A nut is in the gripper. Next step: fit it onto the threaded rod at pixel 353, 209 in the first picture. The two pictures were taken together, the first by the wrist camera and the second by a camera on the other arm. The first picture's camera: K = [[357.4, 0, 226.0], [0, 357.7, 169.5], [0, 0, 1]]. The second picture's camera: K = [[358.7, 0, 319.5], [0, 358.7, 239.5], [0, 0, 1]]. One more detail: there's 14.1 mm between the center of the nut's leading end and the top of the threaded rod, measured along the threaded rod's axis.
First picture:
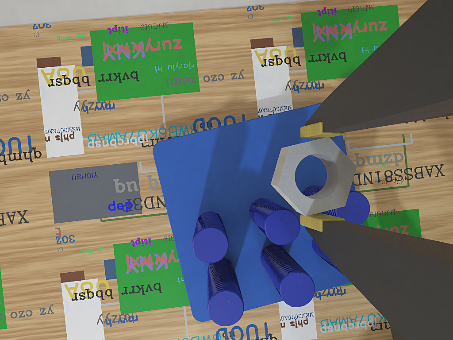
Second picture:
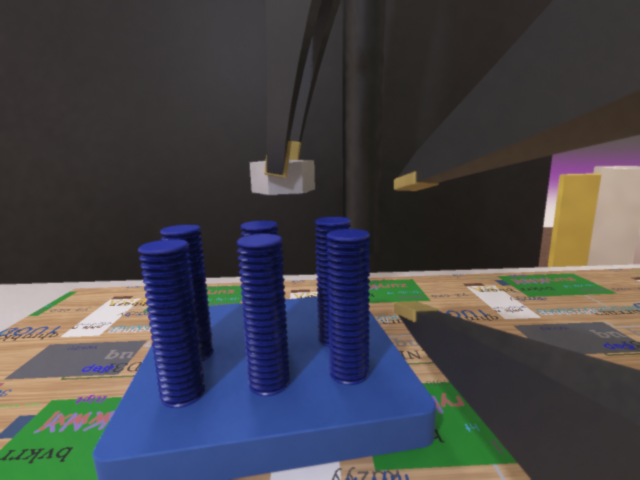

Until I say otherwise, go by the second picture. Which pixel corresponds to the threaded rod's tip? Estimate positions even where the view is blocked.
(332, 219)
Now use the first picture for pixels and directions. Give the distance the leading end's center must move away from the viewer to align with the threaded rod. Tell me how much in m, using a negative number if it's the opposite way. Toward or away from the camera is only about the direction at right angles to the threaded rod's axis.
0.0320
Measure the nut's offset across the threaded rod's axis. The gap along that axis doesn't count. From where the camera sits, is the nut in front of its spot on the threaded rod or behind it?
in front
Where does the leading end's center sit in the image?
(306, 175)
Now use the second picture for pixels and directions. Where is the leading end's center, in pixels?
(283, 191)
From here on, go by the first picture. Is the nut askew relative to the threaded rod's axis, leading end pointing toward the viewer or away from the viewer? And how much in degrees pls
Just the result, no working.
0.2° toward
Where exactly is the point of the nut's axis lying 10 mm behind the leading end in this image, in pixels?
(312, 175)
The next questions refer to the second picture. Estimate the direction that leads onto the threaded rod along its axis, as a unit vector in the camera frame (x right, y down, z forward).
[0.02, 0.97, 0.24]
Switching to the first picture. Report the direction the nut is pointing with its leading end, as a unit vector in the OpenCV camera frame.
[-0.05, -0.02, 1.00]
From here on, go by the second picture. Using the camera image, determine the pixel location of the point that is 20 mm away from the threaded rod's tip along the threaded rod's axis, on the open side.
(332, 182)
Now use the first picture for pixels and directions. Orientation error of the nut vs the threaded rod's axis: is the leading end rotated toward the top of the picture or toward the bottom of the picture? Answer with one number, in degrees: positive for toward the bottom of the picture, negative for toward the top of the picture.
-0.9
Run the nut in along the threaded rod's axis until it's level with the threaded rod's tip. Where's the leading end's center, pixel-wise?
(299, 174)
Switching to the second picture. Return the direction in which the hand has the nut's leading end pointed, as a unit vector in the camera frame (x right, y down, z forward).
[0.03, 0.97, 0.25]
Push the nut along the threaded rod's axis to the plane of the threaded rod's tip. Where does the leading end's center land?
(285, 214)
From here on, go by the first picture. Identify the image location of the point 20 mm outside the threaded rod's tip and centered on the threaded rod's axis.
(369, 213)
